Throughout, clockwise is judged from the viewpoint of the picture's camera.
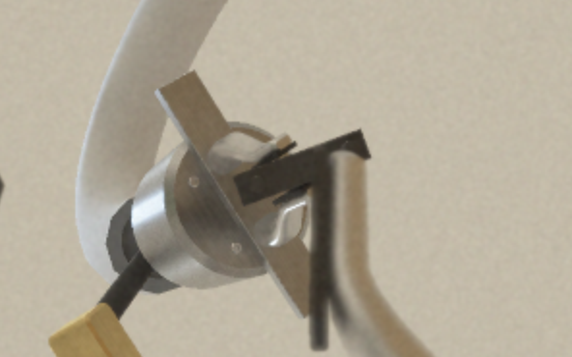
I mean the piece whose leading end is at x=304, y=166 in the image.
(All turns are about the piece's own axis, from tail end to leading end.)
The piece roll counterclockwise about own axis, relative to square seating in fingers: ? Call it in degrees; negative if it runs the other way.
-12

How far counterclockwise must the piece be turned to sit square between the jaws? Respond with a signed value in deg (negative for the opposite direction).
12
